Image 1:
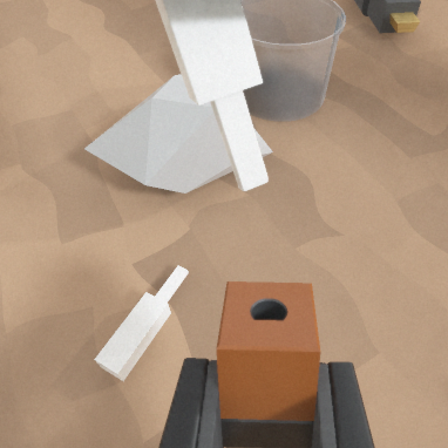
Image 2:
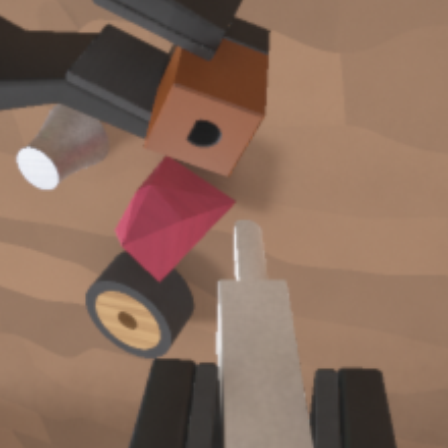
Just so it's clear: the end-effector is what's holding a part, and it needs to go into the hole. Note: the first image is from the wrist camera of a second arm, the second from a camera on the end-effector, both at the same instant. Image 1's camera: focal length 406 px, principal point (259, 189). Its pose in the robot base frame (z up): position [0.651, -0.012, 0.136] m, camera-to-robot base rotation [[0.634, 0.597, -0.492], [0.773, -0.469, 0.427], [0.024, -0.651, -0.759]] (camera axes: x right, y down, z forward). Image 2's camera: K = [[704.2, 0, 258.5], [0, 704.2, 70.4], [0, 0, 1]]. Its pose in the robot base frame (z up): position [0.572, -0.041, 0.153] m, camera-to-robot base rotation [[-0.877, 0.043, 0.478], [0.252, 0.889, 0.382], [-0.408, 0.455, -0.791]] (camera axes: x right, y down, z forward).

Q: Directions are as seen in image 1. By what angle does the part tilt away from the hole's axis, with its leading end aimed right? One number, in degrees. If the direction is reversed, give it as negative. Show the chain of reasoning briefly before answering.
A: Leading end at (253, 183)
20 mm back along its center line: (212, 51)
If it were straight, that would be at (252, 45)
The difference has a component of 40.8 px left
At about 7.61 px/mm, that's 40.8 / 7.61 = 5.4 mm
Its tail end leans asin(5.4 / 20) = 16° that way, so its leading end points right
Answer: 16
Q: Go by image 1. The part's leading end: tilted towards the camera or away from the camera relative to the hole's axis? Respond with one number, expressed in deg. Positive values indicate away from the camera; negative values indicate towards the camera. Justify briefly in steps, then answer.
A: If it were straight, the part would be seen about 64° from end-on
It's seen about 66° from end-on
Its tail end leans 66 - 64 = 2° away from the camera, so its leading end points towards the camera
Answer: -2
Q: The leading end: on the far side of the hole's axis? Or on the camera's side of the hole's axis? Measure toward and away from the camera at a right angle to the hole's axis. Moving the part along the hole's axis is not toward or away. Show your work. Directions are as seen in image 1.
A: Image 1: leading end at (253, 183), hole at (268, 311)
Image 2: leading end at (244, 233), hole at (202, 133)
Let g be the gap along the axis, d the offset away from image 1's camera, and s the offset to the right in image 1
s ≈ -2.4 mm
In image 1 it looks 18.5 mm out along the axis: 0.73 g + 0.68 d + 0.02 s = 18.5
In image 2 it looks 7.6 mm across the axis (right is positive): 0.98 d - 0.22 s = 7.6
Solving: g = 18.7 mm, d = 7.2 mm
Answer: Far side
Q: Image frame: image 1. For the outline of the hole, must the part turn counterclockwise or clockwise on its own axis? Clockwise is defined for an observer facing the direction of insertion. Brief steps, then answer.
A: Across its leading end, its midline runs from (239, 189) to (267, 178)
Matched to the hole, that would run from (239, 187) to (268, 180)
So it's rolled about 20° counterclockwise
Answer: Clockwise
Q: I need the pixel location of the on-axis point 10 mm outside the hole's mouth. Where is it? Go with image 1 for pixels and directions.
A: (269, 259)
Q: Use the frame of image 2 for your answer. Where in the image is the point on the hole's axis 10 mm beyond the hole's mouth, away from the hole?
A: (195, 181)
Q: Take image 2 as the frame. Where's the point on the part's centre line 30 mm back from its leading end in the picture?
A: (261, 426)
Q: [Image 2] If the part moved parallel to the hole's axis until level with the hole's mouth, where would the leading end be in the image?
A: (251, 137)
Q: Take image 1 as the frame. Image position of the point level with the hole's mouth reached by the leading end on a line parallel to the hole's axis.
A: (254, 281)
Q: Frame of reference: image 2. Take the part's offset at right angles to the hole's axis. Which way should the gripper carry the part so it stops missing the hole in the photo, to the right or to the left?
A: It should carry it to the left.
